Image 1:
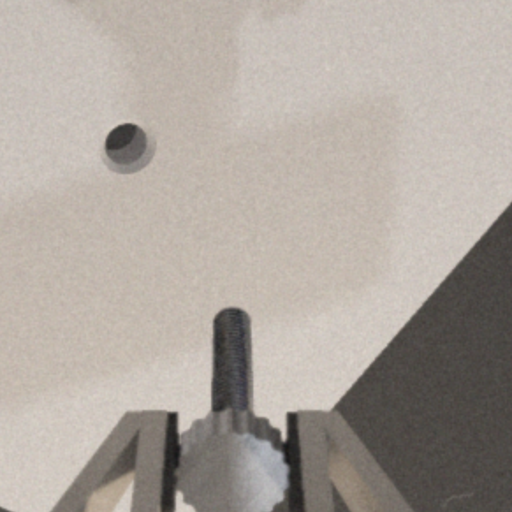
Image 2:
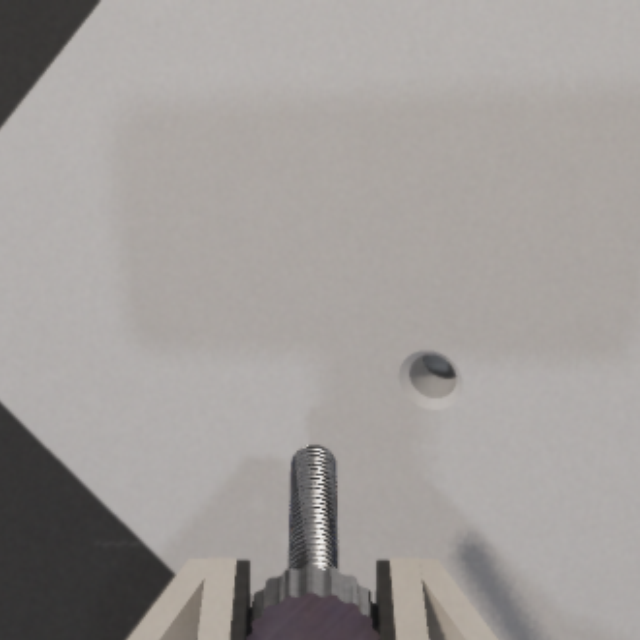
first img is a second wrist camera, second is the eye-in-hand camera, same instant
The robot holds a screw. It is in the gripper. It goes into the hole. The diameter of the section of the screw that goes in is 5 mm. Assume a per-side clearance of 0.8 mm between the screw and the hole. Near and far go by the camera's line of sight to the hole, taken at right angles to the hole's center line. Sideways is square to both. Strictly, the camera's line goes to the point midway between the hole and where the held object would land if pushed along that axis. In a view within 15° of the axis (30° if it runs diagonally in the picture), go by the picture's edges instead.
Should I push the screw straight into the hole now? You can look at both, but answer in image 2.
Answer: Not yet. Swing the screw's tail end 18 degrees to the left and 10 degrees further from the camera, pivoting on its tip. Shift the screw 6.1 mm to the right and 6.9 mm further from the camera. Then slide it straight in.
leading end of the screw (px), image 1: [232, 322]
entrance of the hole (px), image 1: [128, 146]
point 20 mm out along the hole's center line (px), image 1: [169, 201]
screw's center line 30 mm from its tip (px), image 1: [232, 470]
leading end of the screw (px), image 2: [313, 462]
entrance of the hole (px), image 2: [430, 380]
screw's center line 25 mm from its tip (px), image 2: [313, 604]
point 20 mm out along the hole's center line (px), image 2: [383, 454]
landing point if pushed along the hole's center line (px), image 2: [416, 316]
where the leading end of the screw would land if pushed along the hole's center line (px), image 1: [145, 199]
